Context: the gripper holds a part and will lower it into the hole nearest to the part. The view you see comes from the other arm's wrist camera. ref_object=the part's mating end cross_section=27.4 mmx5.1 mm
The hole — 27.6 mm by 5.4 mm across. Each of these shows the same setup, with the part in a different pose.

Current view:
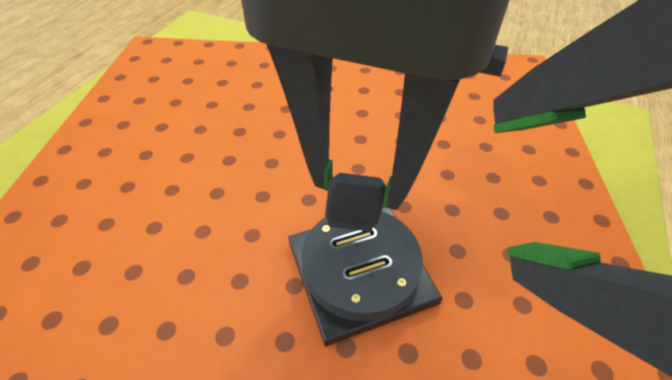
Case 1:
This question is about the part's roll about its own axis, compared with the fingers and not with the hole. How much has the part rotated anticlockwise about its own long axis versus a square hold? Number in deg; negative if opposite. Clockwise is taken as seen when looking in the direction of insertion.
+16

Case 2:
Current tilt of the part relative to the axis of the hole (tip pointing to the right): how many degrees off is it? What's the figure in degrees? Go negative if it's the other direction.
-5

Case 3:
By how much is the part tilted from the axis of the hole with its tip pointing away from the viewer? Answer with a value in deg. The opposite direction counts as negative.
+3

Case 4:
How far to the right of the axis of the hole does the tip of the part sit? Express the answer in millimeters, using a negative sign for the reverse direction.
-2.7

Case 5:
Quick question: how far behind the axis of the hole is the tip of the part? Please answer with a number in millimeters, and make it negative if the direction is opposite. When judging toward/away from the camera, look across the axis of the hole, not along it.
+1.6

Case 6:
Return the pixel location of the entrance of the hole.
(353, 237)

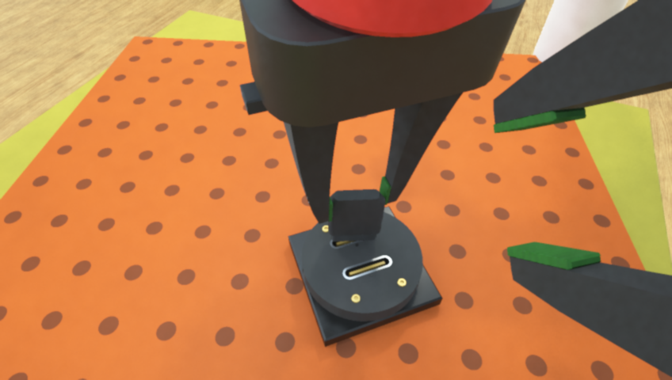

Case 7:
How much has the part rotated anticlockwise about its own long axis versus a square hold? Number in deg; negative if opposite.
-17

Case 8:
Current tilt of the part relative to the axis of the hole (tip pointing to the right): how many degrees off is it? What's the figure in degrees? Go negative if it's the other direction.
0

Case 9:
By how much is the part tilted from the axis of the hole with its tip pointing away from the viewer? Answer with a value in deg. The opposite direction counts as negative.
+3

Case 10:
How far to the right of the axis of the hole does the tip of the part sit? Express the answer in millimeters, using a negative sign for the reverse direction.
+0.1

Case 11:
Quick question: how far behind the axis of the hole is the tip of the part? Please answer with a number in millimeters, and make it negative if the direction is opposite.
0.0

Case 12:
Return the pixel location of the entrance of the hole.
(353, 237)

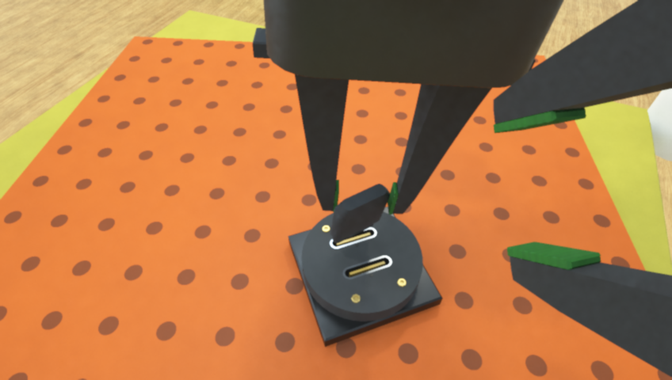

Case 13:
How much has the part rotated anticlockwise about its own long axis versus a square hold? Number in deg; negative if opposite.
+30

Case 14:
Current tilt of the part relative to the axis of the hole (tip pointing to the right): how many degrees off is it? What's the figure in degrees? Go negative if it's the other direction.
-6

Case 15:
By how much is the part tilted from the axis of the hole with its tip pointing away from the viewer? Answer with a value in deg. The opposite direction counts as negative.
+12

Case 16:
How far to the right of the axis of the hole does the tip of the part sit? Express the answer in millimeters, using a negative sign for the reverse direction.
-0.4

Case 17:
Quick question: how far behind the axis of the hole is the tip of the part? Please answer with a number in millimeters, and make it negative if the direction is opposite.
-2.2

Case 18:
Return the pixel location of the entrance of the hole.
(353, 237)

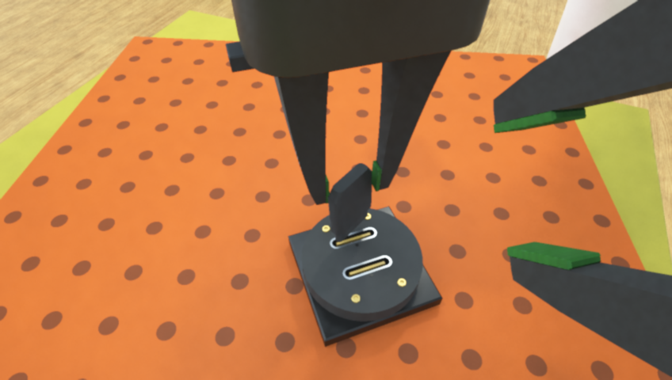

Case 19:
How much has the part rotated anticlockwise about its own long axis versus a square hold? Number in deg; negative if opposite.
+31

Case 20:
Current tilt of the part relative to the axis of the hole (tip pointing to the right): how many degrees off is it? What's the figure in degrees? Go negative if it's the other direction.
+3

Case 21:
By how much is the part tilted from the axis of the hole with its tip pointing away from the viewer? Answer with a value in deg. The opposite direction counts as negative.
0

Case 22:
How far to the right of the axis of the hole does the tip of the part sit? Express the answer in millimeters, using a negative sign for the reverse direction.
-1.5

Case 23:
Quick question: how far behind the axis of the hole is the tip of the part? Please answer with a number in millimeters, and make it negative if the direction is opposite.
+2.7

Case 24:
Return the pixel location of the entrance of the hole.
(353, 237)
